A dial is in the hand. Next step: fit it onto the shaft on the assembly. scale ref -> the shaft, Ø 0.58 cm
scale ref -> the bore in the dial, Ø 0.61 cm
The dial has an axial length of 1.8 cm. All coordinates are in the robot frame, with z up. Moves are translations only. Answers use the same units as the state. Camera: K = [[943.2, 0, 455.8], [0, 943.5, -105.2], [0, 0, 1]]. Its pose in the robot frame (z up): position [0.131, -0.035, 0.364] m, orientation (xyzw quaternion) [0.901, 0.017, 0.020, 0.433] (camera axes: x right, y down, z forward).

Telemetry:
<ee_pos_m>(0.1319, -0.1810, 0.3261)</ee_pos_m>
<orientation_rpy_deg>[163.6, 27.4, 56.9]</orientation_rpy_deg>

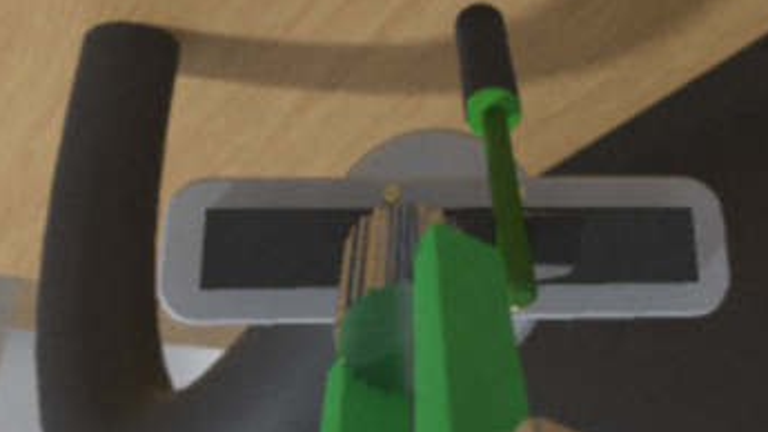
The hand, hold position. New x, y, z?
(0.1319, -0.1810, 0.3261)
